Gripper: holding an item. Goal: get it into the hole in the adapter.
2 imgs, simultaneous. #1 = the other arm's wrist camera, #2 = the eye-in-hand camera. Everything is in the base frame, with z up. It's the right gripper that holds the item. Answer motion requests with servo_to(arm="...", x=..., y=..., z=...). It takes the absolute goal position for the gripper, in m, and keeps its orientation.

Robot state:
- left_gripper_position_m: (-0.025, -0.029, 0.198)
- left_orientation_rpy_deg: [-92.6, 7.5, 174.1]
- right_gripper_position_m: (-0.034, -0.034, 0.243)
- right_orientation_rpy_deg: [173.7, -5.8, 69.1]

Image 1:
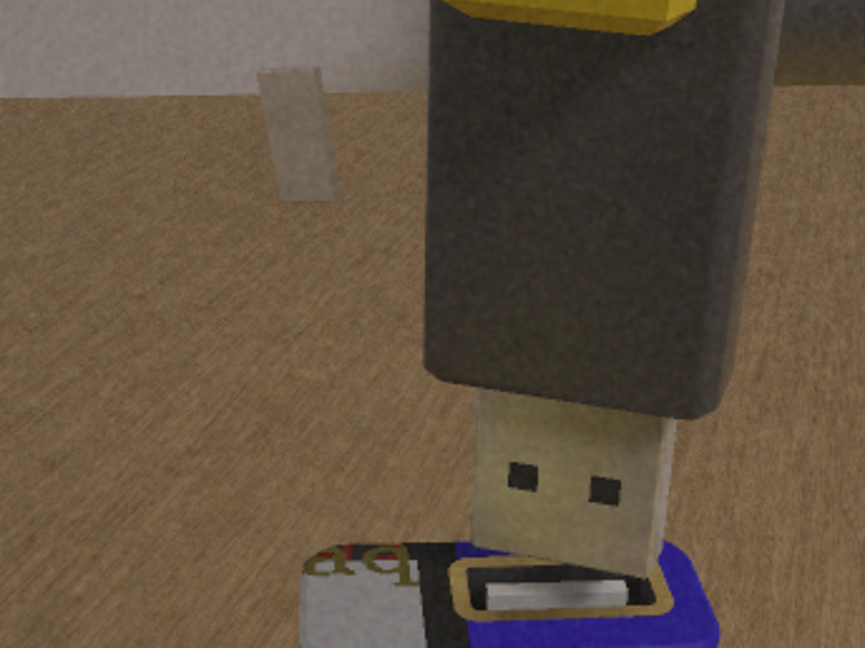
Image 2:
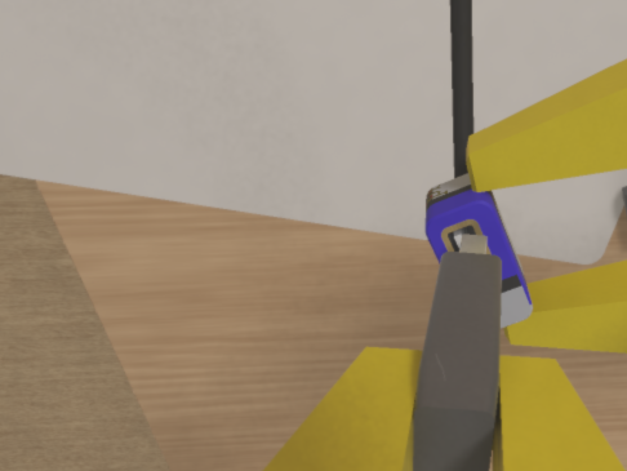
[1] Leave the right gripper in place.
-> servo_to(arm="right", x=-0.034, y=-0.034, z=0.243)
